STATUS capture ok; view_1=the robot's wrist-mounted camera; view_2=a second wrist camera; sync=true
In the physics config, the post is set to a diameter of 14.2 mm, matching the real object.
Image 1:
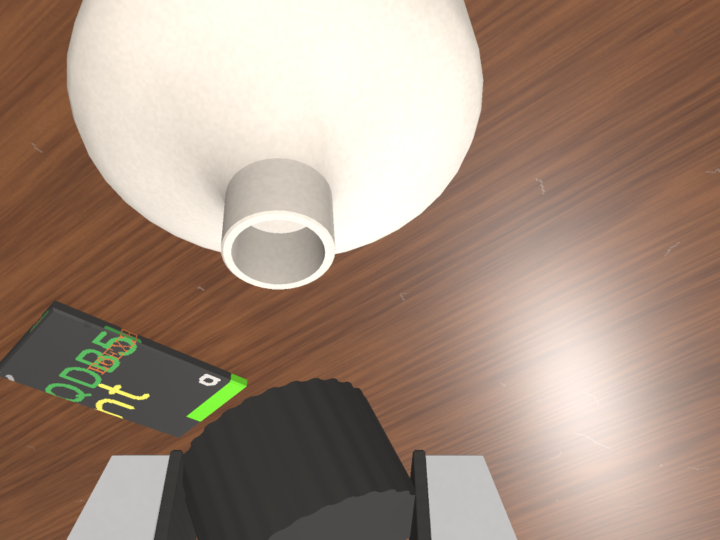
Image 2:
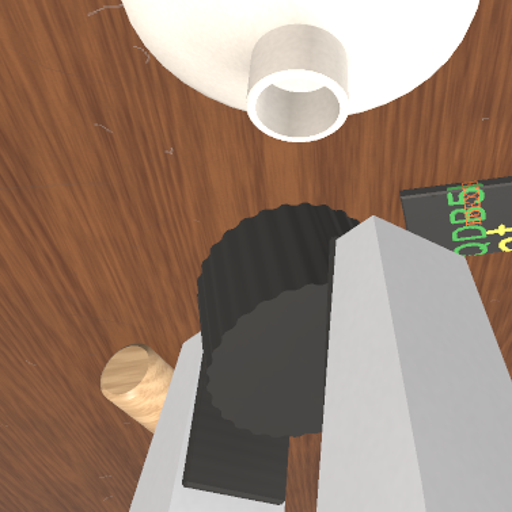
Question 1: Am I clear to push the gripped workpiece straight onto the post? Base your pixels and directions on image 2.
No. Tilt the gripped workpiece's back end 12° to the left and 18° further from the camera, pivoting on its leading end. Then push it straight on.
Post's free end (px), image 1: (278, 253)
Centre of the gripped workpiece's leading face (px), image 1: (277, 444)
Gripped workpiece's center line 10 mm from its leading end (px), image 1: (315, 532)
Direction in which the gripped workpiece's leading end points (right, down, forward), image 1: [-0.42, -0.68, 0.60]
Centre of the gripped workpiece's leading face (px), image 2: (290, 278)
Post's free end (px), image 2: (297, 109)
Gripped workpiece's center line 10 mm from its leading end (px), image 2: (308, 345)
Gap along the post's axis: 26.7 mm
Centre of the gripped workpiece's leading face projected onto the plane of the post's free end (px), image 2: (296, 107)
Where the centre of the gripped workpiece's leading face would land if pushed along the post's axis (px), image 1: (279, 251)
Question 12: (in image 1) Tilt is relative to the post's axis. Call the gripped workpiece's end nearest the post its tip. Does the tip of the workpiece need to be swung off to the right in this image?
Yes.
